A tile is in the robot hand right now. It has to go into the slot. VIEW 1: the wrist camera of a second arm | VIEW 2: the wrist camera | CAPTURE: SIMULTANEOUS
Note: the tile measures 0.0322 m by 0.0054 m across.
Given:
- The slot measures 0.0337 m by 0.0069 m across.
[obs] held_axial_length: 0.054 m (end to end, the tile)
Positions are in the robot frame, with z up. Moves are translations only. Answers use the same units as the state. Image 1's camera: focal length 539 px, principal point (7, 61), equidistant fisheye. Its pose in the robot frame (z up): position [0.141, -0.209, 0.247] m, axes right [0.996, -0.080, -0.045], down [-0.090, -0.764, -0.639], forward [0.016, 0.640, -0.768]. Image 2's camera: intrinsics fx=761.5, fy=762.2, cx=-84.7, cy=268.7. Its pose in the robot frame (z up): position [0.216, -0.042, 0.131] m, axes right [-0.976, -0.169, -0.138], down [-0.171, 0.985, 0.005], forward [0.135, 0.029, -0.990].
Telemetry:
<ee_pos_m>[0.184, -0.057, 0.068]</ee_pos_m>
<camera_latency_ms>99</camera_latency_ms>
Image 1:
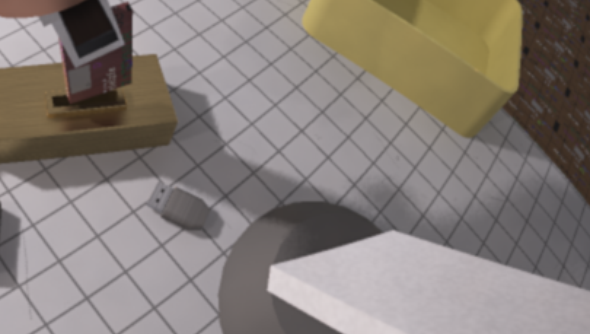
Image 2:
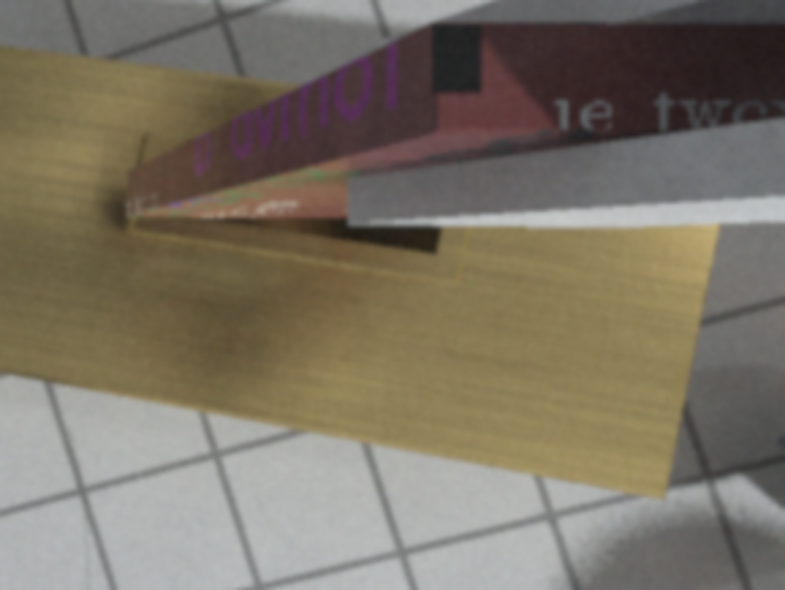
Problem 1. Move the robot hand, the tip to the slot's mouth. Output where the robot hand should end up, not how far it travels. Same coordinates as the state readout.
[0.177, -0.057, 0.062]
